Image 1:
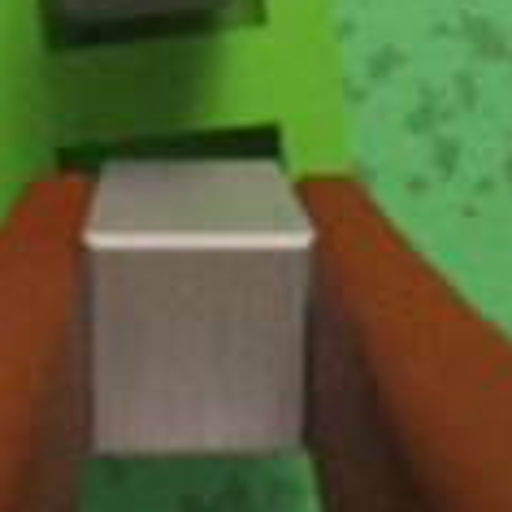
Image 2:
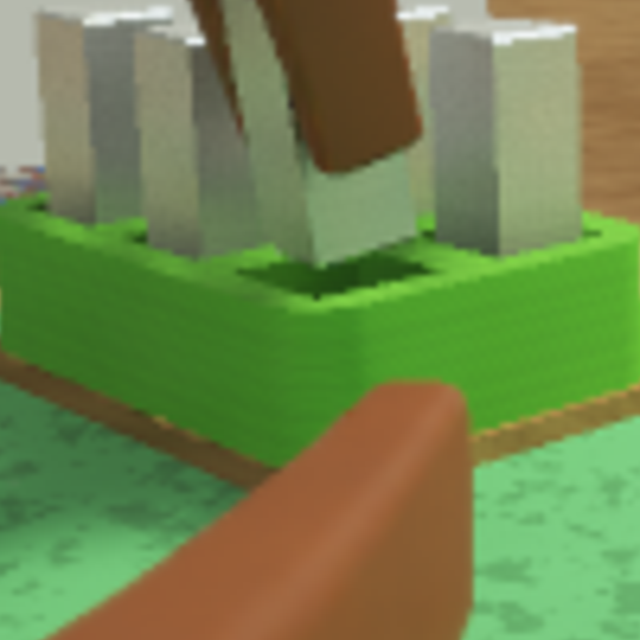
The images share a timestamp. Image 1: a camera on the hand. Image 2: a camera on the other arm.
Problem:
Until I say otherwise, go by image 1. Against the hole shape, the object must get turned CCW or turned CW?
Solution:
CCW
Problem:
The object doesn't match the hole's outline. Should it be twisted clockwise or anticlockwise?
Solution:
anticlockwise
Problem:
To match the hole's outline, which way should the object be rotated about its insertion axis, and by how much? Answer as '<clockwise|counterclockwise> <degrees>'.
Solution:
counterclockwise 7
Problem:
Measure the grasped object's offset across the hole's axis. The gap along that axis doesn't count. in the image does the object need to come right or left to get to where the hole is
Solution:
left
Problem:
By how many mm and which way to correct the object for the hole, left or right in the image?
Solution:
1.0 mm left
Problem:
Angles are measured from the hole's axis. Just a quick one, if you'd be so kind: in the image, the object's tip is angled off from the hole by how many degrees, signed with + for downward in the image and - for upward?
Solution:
-7°
